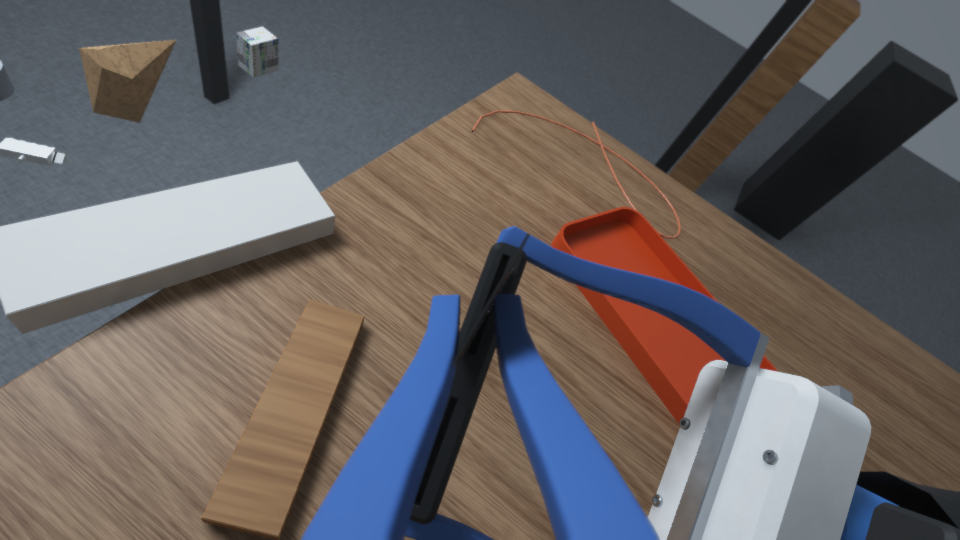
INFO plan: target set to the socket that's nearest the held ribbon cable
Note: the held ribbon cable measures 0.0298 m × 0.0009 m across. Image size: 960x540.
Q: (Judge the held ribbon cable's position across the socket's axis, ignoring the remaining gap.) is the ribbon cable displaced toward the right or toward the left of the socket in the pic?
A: toward the left
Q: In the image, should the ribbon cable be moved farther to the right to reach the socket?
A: Yes
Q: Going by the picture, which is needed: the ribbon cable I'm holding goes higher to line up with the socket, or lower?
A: higher
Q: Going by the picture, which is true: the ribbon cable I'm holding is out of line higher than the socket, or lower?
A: lower
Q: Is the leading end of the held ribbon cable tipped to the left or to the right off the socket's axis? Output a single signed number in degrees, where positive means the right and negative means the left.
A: 0.0
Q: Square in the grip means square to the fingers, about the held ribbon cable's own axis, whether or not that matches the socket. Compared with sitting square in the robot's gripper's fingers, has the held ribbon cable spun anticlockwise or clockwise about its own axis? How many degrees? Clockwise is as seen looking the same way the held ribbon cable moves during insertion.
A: 31.0 degrees clockwise
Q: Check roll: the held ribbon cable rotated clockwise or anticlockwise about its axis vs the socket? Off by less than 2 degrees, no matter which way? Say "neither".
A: Clockwise
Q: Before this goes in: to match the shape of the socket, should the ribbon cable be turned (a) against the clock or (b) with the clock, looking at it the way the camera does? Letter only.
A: a
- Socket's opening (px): [489, 303]
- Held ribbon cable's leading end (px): [486, 312]
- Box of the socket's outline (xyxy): [467, 254, 509, 354]
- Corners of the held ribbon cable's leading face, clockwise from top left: [509, 269], [511, 271], [462, 355], [460, 354]
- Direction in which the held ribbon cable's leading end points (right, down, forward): [-0.01, 0.14, 0.99]
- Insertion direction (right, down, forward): [-0.01, 0.14, 0.99]
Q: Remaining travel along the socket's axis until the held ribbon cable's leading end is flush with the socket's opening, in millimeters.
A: Can't tell exactly when looking along the axis: probably 0 to 12 mm. A look from the side would help.
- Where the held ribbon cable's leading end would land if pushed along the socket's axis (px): [486, 312]
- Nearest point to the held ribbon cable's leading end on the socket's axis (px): [489, 303]
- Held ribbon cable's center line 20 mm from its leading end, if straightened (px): [488, 307]
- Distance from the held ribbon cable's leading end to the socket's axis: 2.6 mm
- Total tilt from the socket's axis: 0.0 degrees
